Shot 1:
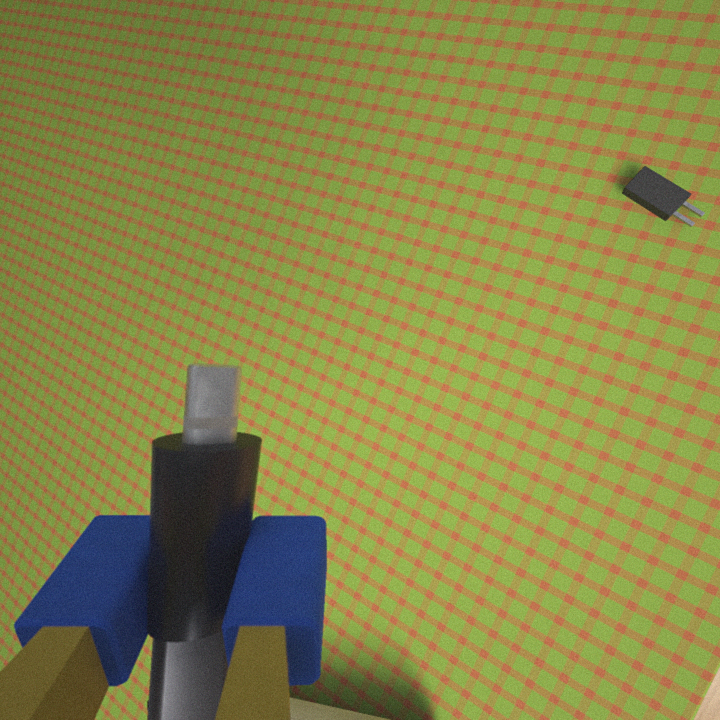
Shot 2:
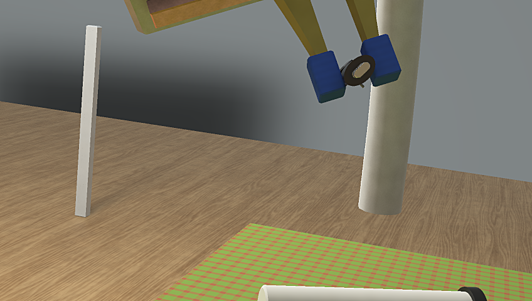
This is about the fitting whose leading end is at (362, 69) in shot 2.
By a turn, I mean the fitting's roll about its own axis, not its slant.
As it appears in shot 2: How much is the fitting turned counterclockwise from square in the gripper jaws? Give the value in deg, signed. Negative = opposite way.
27.8
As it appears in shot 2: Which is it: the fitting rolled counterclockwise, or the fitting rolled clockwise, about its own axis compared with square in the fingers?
counterclockwise
